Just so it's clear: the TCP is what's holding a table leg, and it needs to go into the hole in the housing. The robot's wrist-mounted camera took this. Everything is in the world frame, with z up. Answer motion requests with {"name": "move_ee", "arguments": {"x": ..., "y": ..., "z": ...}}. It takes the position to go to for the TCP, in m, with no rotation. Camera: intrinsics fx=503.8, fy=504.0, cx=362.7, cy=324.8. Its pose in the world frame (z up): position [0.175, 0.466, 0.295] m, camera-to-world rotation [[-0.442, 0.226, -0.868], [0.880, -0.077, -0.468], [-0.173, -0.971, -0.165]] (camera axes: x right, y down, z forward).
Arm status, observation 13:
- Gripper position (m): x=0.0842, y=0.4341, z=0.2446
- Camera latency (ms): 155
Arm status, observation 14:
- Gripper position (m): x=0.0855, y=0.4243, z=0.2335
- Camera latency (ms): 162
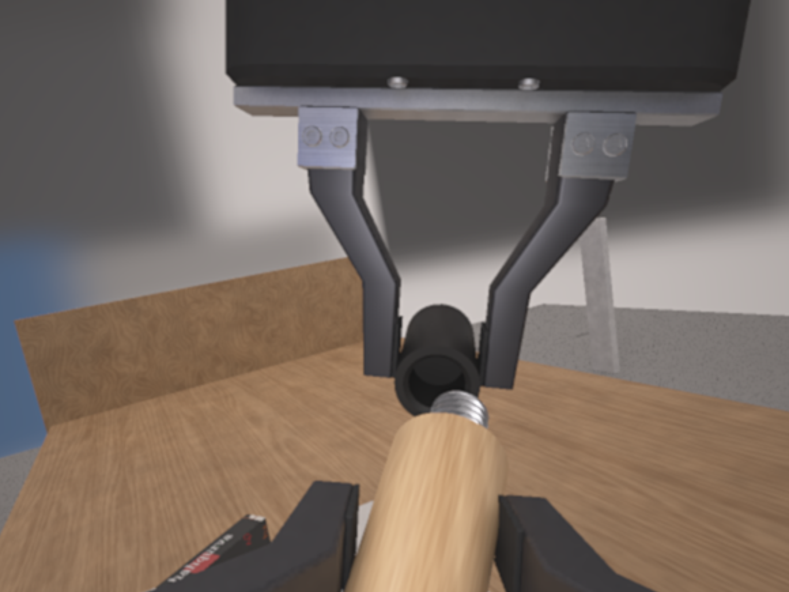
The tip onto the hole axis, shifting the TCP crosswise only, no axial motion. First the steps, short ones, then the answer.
Now at x=0.0855, y=0.4243, z=0.2335
Move by x=0.0021, y=-0.0060, z=0.0030
x: 0.0855 + 0.0021 = 0.0876
y: 0.4243 - 0.0060 = 0.4183
z: 0.2335 + 0.0030 = 0.2365
So: {"name": "move_ee", "arguments": {"x": 0.0876, "y": 0.4183, "z": 0.2365}}

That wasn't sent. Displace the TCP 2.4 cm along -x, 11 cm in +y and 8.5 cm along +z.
{"name": "move_ee", "arguments": {"x": 0.0615, "y": 0.5343, "z": 0.3185}}

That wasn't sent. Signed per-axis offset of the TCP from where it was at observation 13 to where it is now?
x=0.0013, y=-0.0098, z=-0.0111
